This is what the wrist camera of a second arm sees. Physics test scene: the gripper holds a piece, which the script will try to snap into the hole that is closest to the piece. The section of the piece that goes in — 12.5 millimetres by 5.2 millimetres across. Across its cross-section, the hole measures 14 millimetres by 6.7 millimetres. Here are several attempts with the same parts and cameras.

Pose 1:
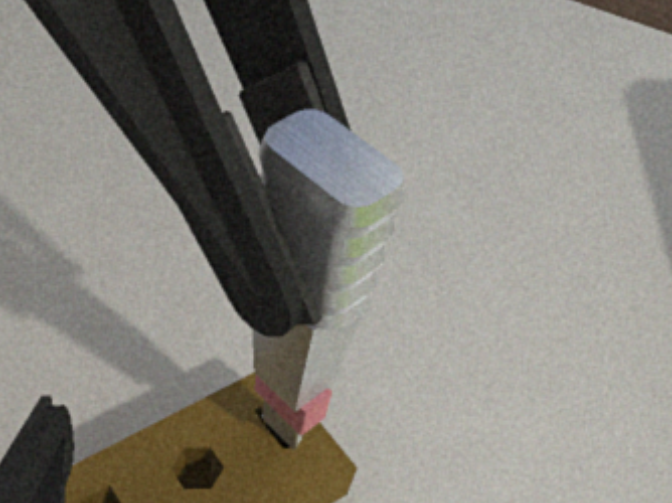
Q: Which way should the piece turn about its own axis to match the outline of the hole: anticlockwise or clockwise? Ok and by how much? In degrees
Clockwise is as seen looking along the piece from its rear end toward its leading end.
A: clockwise, 8 degrees

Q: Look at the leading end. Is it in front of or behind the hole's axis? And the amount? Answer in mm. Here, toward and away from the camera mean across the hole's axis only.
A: in front, 1.7 mm

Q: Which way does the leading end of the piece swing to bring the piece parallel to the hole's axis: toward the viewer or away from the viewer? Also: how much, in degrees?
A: toward, 2 degrees
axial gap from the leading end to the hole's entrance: 0.6 mm

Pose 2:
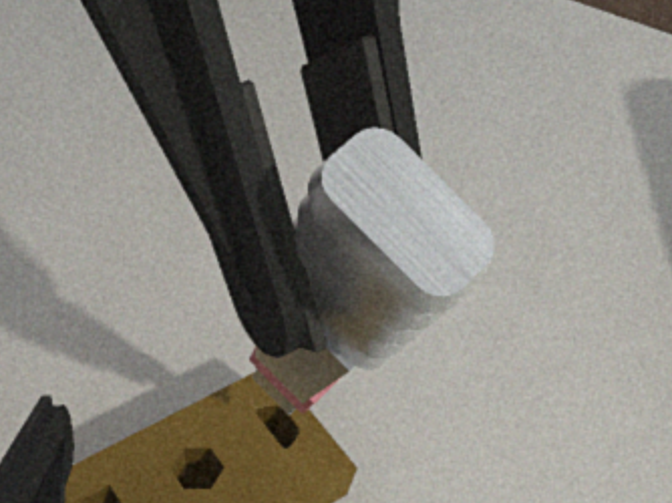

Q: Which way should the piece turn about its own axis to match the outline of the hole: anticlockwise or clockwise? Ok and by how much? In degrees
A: clockwise, 13 degrees

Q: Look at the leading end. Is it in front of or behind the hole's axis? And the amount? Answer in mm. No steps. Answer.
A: in front, 0.7 mm

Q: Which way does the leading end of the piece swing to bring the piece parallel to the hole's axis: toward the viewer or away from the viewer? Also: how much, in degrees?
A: toward, 19 degrees
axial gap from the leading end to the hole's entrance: 15.6 mm

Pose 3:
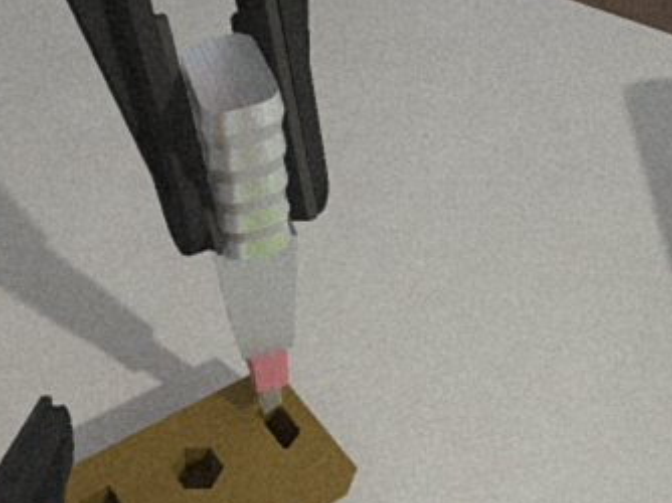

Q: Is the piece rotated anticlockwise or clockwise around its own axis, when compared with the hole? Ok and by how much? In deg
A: clockwise, 19 degrees

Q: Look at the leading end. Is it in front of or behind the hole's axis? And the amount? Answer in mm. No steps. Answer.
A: behind, 5.1 mm

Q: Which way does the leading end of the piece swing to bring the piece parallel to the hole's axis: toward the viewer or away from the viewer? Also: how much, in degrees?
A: away, 1 degree
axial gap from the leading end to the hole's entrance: 5.1 mm

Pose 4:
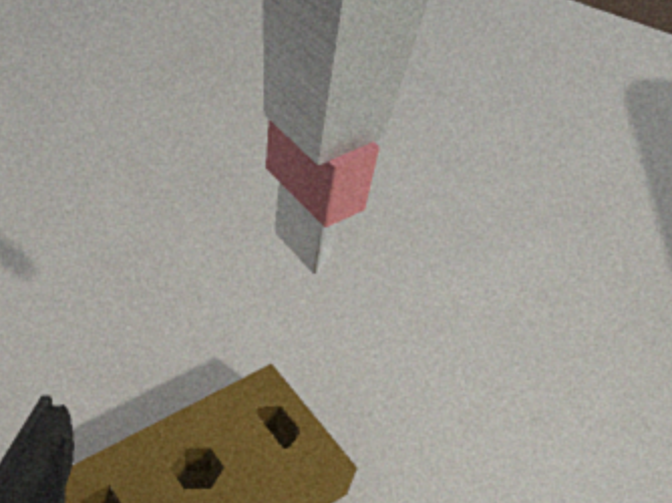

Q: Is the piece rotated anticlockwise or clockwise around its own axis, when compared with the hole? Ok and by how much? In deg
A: 0 degrees

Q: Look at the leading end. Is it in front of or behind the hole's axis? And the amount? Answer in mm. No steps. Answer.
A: 0.0 mm

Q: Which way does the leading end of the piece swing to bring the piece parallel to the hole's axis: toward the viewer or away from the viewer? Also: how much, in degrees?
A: 0 degrees
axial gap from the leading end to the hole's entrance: 57.9 mm

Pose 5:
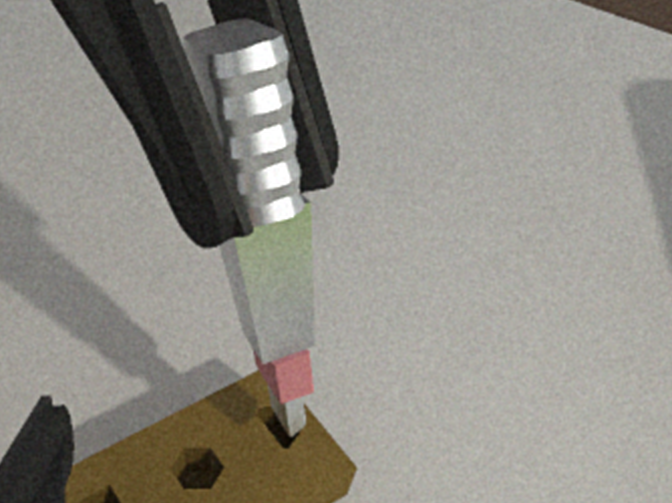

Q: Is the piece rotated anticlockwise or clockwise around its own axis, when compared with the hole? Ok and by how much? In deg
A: clockwise, 13 degrees

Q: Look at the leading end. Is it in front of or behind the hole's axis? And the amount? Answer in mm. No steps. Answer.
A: in front, 4.1 mm

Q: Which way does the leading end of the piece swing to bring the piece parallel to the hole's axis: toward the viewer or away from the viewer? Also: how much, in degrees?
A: away, 15 degrees
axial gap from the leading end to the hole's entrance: 9.4 mm

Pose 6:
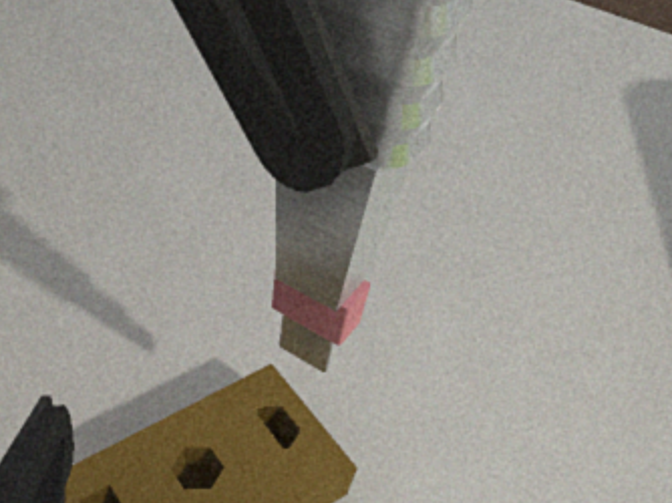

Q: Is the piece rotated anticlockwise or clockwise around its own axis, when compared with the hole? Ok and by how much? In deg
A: anticlockwise, 21 degrees

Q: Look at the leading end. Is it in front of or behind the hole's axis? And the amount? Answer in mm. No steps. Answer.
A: behind, 2.0 mm

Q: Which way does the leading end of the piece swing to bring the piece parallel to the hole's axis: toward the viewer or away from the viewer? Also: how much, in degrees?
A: 0 degrees
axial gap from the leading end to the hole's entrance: 27.0 mm

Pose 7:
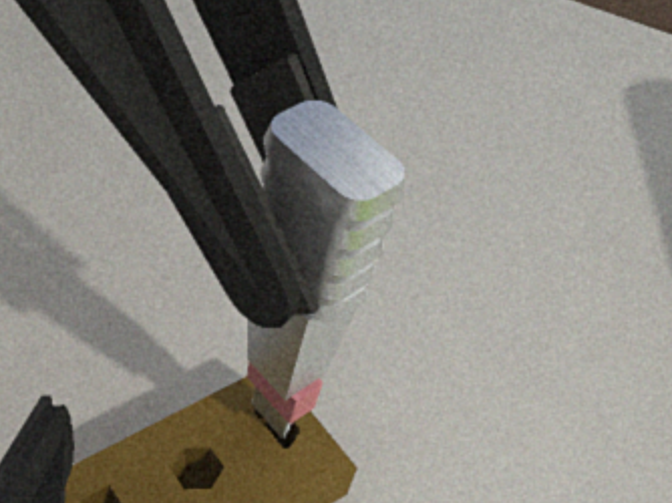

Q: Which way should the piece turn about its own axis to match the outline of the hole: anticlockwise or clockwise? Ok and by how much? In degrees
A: clockwise, 6 degrees

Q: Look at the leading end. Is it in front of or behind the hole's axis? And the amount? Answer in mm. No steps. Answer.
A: behind, 1.5 mm

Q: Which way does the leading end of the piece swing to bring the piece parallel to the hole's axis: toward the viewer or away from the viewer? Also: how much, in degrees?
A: toward, 3 degrees
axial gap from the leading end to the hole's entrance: 0.6 mm

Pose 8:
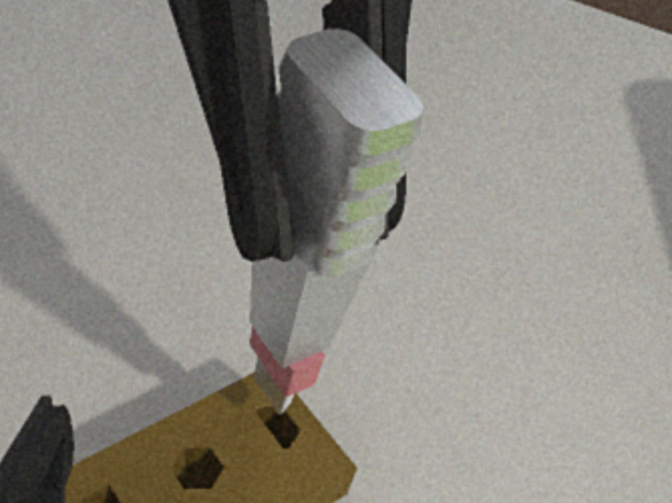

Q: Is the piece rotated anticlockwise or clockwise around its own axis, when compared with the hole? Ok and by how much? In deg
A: clockwise, 3 degrees

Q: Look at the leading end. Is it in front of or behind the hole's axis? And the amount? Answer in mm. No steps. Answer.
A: behind, 2.7 mm

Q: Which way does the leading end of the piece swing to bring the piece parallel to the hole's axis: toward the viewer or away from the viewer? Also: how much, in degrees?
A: toward, 2 degrees
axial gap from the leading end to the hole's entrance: 9.5 mm
